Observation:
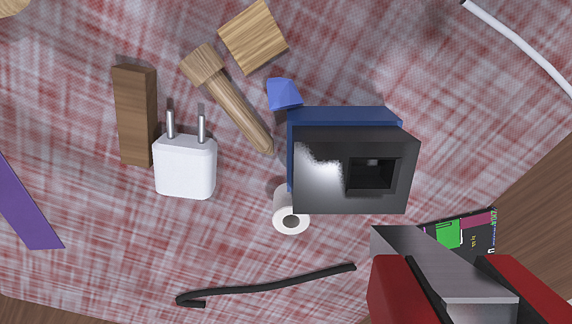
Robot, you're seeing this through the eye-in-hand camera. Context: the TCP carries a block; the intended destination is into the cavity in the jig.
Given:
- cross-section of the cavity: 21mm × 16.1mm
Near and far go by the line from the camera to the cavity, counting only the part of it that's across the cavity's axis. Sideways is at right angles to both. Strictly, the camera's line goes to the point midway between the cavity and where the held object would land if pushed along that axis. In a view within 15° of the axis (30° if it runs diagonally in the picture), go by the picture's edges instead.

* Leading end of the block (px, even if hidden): (390, 239)
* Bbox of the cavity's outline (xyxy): [349, 161, 397, 191]
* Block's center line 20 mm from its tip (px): (415, 263)
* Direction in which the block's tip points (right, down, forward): [-0.01, -0.11, 0.99]
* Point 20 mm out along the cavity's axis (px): (388, 198)
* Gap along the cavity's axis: 25.1 mm
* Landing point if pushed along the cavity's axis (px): (371, 205)
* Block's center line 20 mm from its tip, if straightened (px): (412, 278)
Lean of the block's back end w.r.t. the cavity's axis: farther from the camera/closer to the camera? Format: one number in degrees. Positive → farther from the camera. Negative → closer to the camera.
-14.6
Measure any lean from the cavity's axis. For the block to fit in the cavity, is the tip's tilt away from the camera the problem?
Yes
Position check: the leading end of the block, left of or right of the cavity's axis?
Left
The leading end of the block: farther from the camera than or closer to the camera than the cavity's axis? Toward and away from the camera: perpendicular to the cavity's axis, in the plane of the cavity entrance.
Farther
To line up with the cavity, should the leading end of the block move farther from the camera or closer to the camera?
Closer
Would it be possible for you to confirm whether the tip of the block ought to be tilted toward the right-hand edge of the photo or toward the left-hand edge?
It ought to be tilted toward the right-hand edge.
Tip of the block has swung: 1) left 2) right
1
